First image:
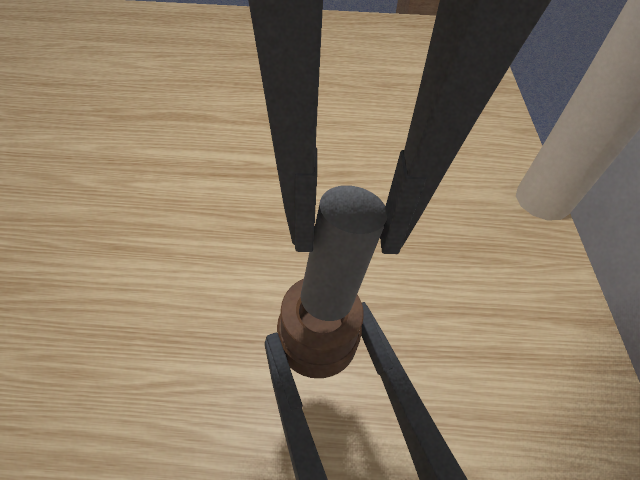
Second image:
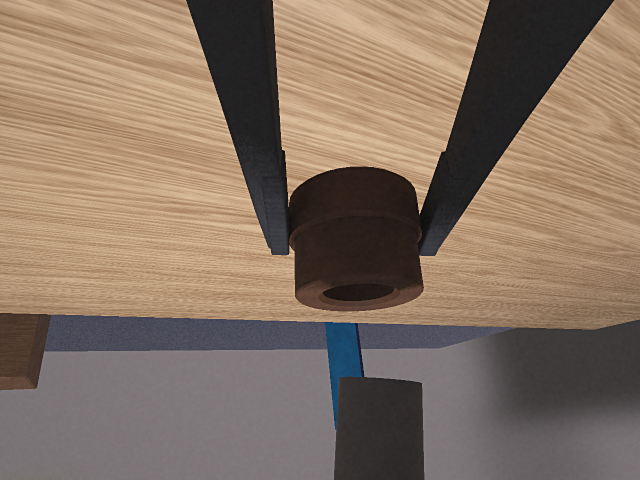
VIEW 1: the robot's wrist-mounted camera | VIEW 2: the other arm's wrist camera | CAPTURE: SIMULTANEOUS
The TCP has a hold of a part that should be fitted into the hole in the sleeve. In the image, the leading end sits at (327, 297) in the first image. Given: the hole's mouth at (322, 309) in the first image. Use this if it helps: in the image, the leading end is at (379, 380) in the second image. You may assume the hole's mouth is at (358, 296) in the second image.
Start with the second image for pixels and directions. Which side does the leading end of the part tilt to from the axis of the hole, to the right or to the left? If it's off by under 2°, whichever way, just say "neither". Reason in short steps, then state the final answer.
Leading end at (379, 380)
10 mm back along its center line: (379, 431)
If it were straight, that would be at (384, 431)
The difference has a component of 5.1 px to the left
At about 4.88 px/mm, that's 5.1 / 4.88 = 1.0 mm
Its rear end leans asin(1.0 / 10) = 6° that way, so its leading end points to the right
Answer: Right

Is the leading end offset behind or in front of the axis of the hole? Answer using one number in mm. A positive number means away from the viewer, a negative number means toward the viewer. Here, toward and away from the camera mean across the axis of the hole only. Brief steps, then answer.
The second image: leading end at (379, 380), hole at (358, 296)
The first image: leading end at (327, 297), hole at (322, 309)
Let g be the gap along the axis, d the offset away from the second image's camera, and s the offset to the right in the second image
s ≈ 3.4 mm
In the second image it looks 18.3 mm out along the axis: 0.96 g + 0.27 d = 18.3
In the first image it looks 0.8 mm across the axis (right is positive): -0.65 d - 0.76 s = 0.8
Solving: g = 20.5 mm, d = -5.2 mm
Answer: -5.2
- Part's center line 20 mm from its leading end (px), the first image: (338, 260)
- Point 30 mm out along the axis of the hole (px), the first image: (329, 266)
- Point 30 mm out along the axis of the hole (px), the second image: (368, 428)
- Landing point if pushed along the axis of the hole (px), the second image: (372, 289)
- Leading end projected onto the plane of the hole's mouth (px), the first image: (322, 324)
